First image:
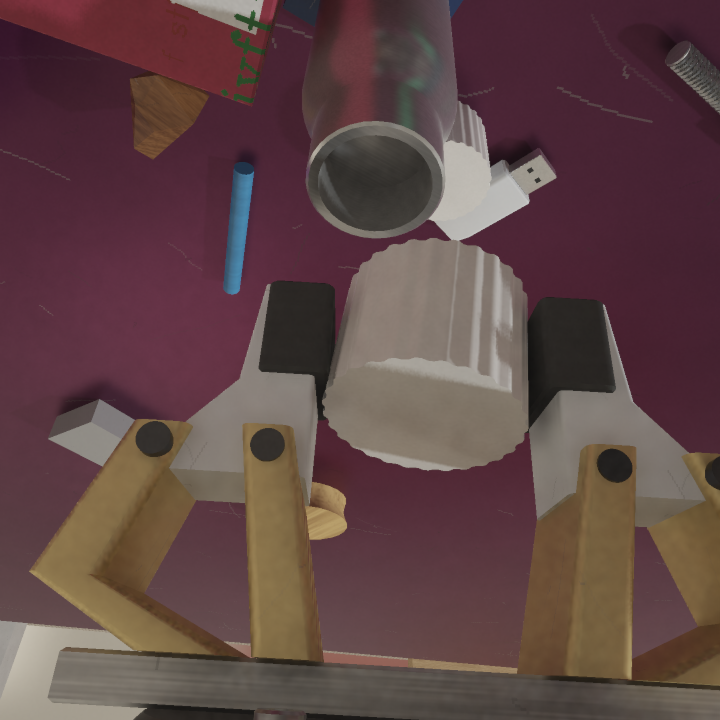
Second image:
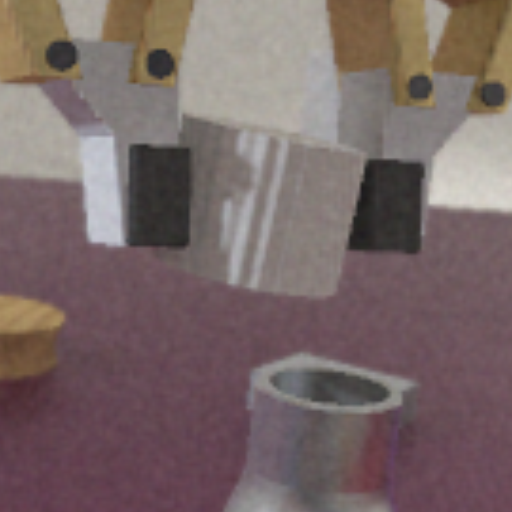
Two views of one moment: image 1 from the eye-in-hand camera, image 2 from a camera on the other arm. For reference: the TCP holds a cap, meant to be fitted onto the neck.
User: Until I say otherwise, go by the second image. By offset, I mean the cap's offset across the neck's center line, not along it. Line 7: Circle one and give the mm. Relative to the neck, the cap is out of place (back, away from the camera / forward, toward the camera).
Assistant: Back, away from the camera, 5.5 mm
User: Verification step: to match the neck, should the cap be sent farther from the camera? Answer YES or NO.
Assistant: NO
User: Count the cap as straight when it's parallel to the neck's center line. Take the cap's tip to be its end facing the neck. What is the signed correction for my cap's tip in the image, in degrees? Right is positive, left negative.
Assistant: 6°
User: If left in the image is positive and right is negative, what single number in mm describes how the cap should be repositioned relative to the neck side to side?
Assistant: -16.2 mm
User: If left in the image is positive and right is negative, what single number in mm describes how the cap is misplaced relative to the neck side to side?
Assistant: +16.2 mm
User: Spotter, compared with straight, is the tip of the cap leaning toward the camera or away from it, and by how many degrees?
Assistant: Toward the camera, 3°
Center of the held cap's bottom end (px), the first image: (435, 306)
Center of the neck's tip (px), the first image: (375, 186)
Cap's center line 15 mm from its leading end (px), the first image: (427, 374)
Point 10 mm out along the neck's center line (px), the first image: (373, 224)
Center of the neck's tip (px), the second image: (329, 386)
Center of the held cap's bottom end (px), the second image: (245, 272)
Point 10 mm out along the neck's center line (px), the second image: (336, 328)
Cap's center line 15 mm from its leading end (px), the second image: (264, 185)
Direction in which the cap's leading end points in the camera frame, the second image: [-0.22, 0.97, 0.14]
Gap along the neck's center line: 16.4 mm
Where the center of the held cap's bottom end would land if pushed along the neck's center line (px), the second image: (234, 366)
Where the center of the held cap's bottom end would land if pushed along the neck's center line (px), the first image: (433, 243)
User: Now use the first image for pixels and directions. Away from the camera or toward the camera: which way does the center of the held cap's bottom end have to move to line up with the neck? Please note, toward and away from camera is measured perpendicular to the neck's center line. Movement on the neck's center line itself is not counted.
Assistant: Toward
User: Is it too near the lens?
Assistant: No
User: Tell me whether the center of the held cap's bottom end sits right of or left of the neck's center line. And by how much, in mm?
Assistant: 10.7 mm right
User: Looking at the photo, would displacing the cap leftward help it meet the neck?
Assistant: Yes
